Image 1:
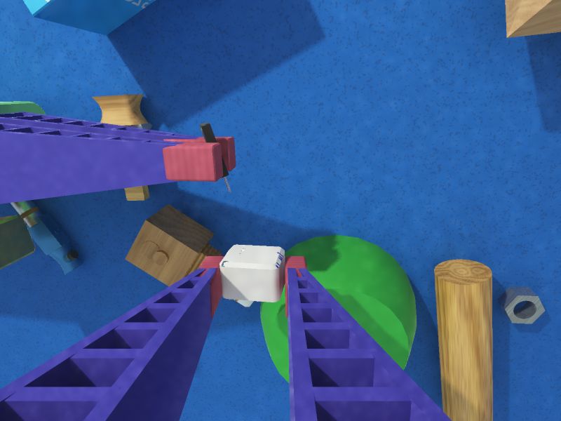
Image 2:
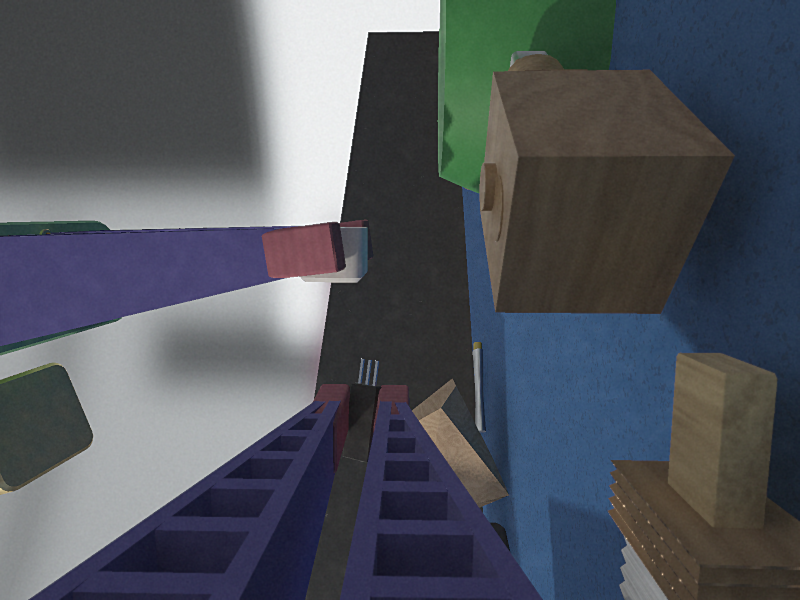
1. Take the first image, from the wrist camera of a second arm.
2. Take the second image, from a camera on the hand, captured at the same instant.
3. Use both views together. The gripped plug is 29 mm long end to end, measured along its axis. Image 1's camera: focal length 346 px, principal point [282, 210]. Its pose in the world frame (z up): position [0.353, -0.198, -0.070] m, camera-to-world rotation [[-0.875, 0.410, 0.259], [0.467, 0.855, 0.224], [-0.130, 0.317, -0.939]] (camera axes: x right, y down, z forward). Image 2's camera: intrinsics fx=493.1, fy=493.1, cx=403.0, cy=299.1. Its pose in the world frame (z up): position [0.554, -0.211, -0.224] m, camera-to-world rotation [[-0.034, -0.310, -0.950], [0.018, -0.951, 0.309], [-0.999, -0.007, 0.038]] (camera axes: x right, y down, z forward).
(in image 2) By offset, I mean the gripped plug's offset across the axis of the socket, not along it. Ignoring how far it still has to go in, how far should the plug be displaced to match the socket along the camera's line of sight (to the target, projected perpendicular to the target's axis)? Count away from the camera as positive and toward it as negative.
+7.8 mm
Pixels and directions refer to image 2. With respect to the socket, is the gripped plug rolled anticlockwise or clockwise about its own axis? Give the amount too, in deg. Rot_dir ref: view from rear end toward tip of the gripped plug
anticlockwise, 27°
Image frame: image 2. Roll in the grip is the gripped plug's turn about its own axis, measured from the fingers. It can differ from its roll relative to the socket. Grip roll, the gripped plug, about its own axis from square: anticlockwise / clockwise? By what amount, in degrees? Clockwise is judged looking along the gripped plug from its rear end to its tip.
anticlockwise, 27°
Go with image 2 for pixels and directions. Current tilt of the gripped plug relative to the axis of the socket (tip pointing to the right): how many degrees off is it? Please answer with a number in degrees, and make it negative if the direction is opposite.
8
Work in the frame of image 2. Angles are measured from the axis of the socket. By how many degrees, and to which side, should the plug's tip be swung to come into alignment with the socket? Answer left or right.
8 degrees, left
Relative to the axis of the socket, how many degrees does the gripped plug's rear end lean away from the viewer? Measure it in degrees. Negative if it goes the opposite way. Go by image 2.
-14
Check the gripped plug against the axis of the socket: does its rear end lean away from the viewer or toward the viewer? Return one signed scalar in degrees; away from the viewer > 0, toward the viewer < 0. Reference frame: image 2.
-14
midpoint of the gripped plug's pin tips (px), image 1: [229, 190]
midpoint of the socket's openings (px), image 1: [242, 250]
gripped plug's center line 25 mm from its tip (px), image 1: [208, 134]
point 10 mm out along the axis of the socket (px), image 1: [241, 228]
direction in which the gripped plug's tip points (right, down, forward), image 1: [0.28, 0.88, 0.38]
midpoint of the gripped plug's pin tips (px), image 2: [370, 359]
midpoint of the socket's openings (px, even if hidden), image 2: [341, 280]
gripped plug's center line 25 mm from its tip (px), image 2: [359, 444]
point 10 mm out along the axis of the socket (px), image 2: [341, 312]
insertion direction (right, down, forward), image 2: [0.01, -0.99, -0.15]
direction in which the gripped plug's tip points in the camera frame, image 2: [0.12, -0.99, 0.10]
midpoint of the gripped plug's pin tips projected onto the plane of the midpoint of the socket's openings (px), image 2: [370, 283]
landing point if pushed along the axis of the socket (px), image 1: [233, 240]
